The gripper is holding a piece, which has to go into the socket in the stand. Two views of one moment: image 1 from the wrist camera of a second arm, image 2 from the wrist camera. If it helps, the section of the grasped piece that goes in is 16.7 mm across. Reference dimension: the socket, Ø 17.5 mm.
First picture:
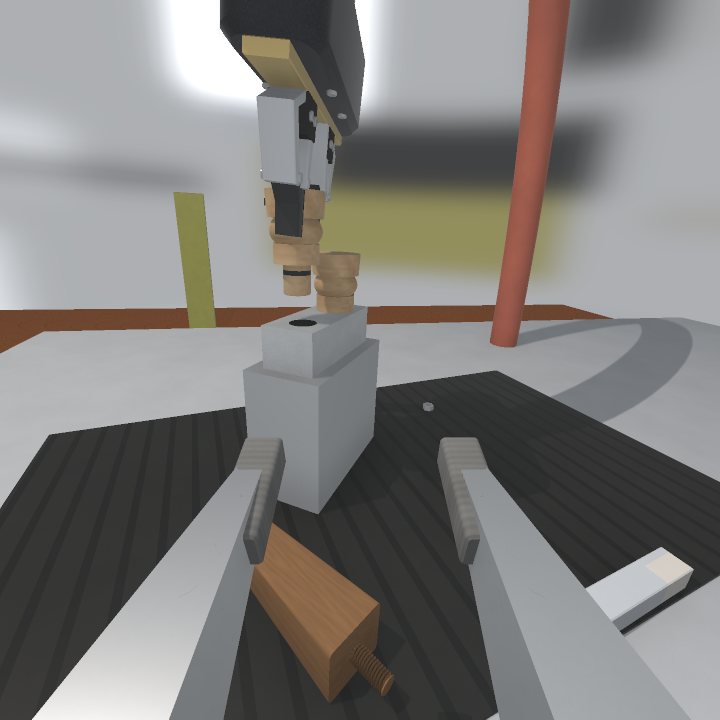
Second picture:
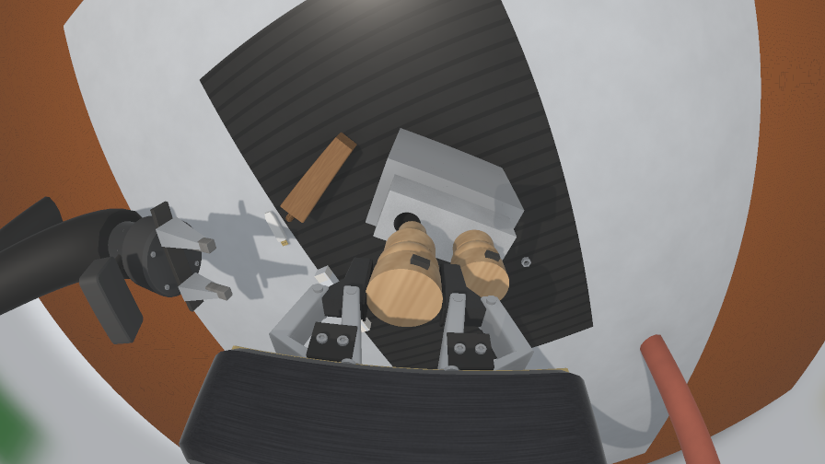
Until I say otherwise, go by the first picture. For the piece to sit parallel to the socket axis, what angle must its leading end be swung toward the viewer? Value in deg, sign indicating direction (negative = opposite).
0
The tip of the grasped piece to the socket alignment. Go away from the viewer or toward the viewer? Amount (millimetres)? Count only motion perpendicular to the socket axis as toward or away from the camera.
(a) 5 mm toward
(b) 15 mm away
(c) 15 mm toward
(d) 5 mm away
a
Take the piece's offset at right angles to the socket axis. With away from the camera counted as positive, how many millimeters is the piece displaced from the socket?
5 mm
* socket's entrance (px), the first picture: (302, 322)
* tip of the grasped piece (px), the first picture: (297, 293)
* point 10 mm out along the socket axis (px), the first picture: (302, 307)
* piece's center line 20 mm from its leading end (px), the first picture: (296, 260)
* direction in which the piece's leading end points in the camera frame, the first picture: [-0.04, 0.94, 0.34]
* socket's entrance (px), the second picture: (407, 224)
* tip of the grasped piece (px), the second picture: (412, 233)
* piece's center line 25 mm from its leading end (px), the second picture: (409, 257)
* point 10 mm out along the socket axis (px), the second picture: (406, 232)
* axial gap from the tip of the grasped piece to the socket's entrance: 17 mm
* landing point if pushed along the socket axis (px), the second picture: (414, 219)
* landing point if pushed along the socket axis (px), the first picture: (297, 320)
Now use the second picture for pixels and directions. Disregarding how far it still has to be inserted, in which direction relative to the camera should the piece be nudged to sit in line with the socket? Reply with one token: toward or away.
away
